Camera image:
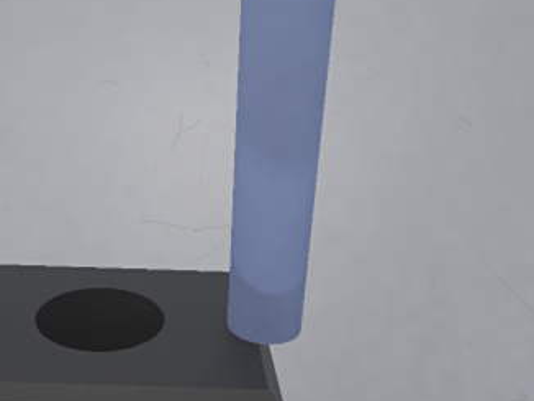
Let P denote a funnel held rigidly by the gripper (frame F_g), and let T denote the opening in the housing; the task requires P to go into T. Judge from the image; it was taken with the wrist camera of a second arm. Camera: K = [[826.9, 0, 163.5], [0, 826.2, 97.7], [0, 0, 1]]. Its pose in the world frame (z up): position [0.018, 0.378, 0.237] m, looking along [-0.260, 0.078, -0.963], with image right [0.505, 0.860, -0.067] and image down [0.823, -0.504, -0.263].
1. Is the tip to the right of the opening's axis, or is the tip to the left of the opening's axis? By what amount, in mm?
right, 13.6 mm
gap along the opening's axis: 0.1 mm
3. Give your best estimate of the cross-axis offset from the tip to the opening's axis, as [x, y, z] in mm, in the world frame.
[-7.5, -11.3, 0.6]
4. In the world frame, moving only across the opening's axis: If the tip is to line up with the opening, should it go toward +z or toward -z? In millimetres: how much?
+z, 0.6 mm
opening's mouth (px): [100, 317]
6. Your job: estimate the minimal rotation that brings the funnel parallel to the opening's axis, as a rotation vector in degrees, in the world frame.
[0, 0, 0]
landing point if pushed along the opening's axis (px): [263, 326]
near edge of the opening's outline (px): [92, 351]
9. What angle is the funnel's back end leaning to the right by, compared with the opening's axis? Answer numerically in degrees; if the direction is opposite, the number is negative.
0.0
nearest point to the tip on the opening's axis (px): [100, 315]
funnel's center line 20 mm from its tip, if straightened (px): [281, 89]
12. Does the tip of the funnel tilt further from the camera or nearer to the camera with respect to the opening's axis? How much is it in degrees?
0.0°
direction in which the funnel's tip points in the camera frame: [-0.04, 0.97, 0.23]
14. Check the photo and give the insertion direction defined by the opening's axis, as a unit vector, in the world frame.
[0.72, -0.50, -0.48]
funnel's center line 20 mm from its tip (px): [281, 89]
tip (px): [264, 325]
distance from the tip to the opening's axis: 13.6 mm
